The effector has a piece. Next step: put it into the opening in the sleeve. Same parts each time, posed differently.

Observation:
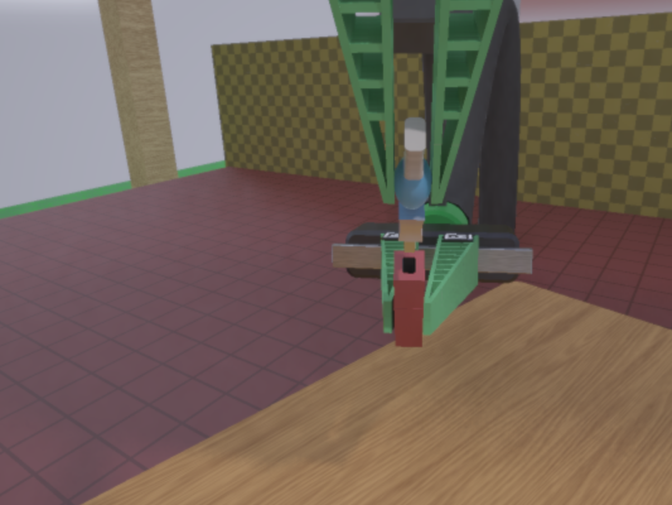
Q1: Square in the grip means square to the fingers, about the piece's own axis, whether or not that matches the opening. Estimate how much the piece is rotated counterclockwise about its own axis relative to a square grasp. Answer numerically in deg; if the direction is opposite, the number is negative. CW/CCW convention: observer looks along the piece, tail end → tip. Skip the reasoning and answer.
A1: 0

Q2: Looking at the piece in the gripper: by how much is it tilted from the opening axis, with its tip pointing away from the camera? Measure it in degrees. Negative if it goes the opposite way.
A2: 14

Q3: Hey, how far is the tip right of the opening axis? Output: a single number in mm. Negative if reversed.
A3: 0.0

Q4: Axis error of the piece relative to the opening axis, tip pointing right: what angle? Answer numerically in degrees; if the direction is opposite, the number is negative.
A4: -1

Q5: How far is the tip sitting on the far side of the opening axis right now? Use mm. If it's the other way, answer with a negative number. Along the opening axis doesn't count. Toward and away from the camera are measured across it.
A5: 1.3

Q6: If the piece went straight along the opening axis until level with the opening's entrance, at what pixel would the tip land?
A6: (409, 262)

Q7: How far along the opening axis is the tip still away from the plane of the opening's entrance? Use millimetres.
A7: 9.4 mm

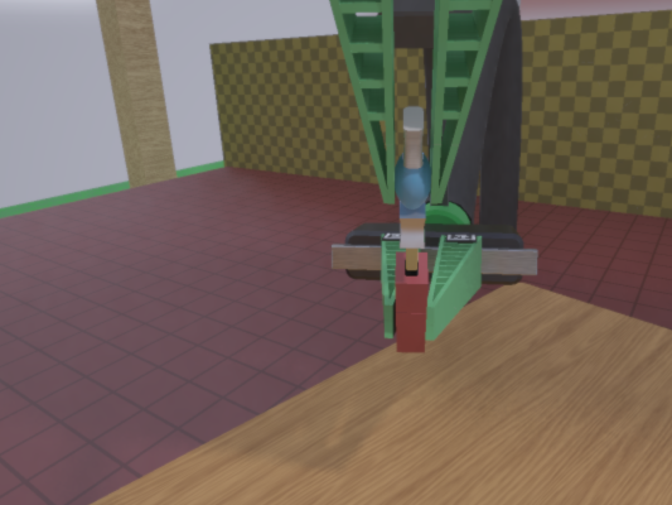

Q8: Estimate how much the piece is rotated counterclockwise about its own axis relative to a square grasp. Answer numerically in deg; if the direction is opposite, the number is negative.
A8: 0

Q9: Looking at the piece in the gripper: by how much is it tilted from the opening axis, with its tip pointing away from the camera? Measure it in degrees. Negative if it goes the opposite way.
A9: 0

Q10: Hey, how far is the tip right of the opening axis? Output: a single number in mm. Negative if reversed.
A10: 0.0

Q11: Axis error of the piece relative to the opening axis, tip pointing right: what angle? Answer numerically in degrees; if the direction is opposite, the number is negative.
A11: 0

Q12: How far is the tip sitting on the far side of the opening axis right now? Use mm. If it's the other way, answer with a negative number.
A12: 0.0

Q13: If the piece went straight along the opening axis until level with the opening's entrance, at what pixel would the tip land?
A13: (411, 267)

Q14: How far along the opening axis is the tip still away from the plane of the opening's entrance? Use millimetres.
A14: 2.6 mm

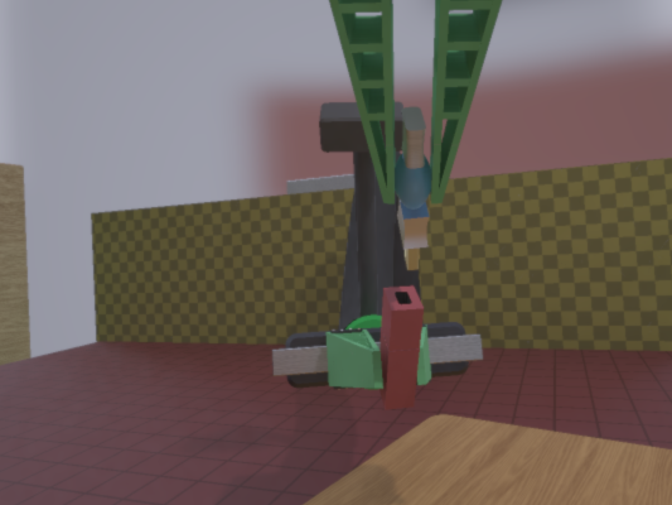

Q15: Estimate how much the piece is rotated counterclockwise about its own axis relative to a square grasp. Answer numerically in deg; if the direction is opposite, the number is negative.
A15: 8

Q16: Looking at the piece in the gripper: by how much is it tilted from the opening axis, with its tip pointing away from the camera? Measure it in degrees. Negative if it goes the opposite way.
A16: 21

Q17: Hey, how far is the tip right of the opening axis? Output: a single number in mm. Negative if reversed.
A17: 1.9

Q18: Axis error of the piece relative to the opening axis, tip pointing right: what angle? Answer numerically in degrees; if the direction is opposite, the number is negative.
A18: 3

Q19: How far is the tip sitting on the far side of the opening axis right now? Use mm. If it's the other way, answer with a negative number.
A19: 3.4

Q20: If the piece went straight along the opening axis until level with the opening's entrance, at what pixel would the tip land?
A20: (409, 292)

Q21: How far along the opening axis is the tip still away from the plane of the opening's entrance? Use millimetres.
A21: 12.0 mm

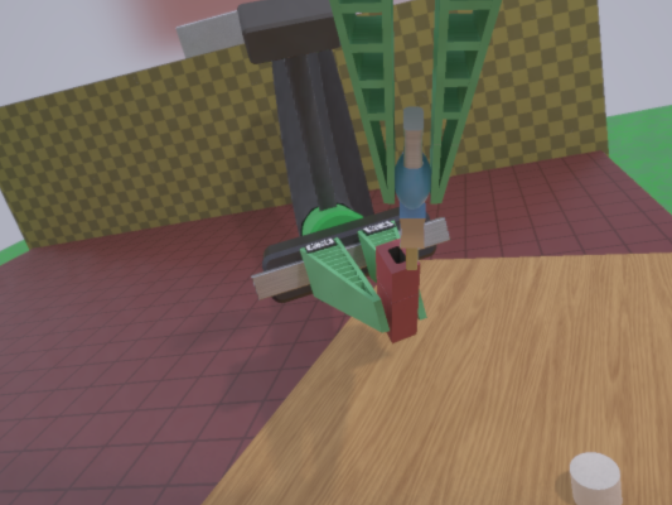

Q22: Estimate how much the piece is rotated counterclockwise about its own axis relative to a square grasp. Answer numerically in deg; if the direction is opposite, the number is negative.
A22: 0

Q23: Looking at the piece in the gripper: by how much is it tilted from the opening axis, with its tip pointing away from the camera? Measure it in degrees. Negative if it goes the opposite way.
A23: 1

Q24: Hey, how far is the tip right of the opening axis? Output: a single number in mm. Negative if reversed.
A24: 4.8

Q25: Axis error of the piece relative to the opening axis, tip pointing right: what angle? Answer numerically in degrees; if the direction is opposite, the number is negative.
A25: 1

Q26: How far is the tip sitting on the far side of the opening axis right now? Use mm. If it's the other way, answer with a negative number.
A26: -5.8

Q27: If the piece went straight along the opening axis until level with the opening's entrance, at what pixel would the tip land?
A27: (411, 268)

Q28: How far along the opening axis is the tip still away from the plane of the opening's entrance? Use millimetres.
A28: 2.8 mm

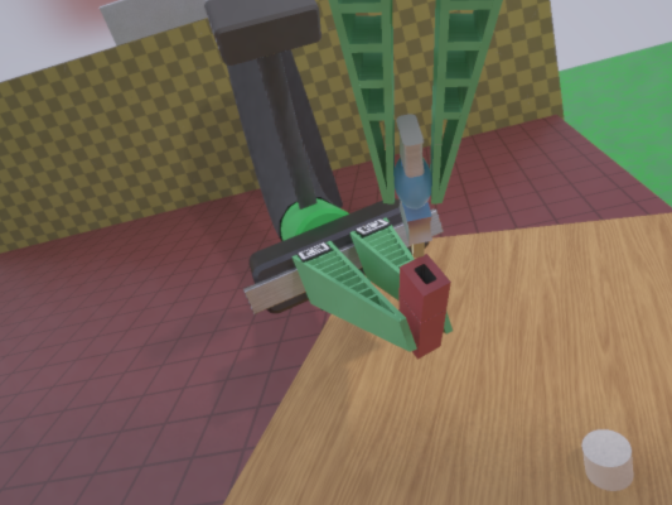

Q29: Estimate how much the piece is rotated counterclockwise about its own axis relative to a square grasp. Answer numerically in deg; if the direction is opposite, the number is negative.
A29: 12

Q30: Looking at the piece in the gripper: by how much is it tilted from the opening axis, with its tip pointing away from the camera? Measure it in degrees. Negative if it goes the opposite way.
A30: 8

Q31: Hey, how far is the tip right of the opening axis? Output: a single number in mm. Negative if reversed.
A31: -3.3

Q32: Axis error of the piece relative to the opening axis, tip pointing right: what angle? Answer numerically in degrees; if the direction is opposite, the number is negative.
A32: 4

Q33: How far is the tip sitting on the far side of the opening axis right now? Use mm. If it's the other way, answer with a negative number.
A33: 9.6

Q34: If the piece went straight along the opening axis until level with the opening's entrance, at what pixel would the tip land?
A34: (417, 250)

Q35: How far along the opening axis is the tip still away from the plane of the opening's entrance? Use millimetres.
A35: 0.8 mm

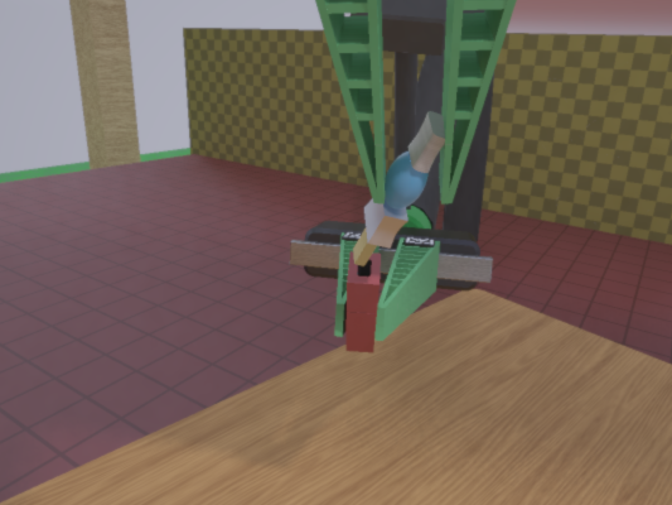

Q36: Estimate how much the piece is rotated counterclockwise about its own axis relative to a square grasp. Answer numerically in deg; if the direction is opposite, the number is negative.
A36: 8

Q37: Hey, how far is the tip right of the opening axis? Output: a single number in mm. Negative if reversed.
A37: -2.1

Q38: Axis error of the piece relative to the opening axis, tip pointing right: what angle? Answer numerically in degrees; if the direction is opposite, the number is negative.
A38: -20

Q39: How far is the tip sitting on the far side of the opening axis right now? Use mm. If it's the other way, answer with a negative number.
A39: -0.8

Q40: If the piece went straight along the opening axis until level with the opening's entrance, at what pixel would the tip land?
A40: (358, 269)

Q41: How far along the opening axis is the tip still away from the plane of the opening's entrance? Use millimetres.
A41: 6.1 mm

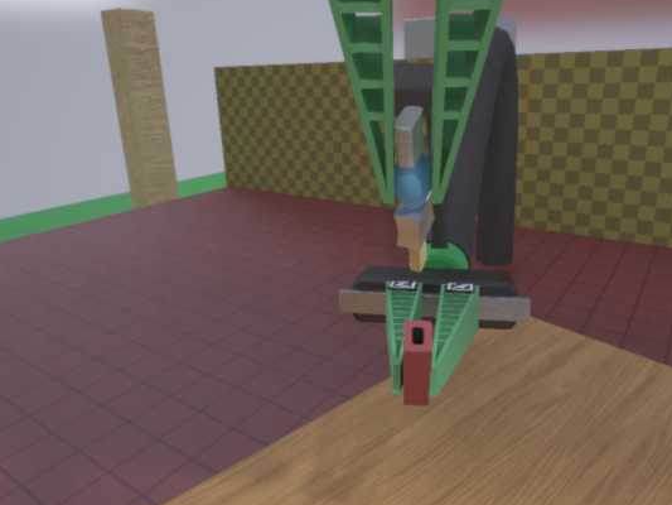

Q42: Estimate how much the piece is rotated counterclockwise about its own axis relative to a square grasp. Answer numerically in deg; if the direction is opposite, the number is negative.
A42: -19

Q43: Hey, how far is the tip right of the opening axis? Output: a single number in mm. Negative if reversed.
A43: -0.8

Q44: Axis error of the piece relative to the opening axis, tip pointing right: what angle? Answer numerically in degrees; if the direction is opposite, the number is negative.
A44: 4

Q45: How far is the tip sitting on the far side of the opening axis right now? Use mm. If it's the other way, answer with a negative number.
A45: 1.3

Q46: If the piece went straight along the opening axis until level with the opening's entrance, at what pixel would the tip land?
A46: (415, 332)

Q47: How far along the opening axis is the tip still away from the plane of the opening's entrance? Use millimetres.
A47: 39.9 mm

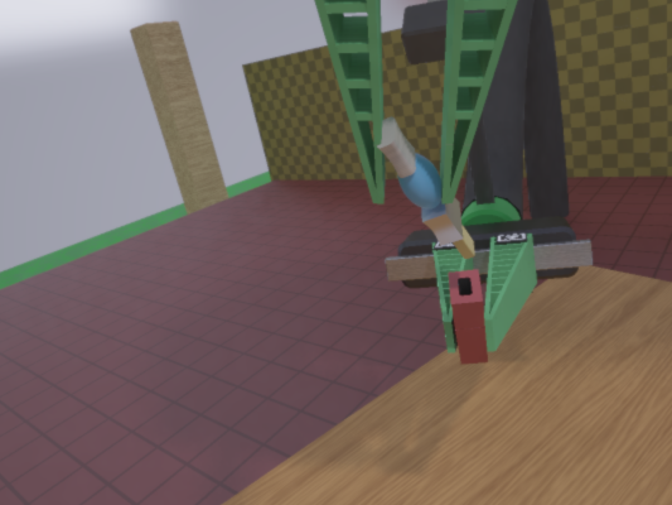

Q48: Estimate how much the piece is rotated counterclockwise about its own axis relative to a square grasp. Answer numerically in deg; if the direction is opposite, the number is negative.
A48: 1

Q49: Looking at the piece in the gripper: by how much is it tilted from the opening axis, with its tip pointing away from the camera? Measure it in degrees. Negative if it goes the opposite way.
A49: 3

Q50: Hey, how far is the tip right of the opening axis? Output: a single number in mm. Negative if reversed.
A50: 2.7

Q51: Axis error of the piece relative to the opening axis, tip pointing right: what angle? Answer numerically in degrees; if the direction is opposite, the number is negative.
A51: 18

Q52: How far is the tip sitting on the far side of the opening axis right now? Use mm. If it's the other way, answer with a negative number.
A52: 1.9

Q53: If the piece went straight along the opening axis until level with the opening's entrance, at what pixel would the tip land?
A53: (472, 281)

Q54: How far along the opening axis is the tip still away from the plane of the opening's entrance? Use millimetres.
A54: 17.1 mm
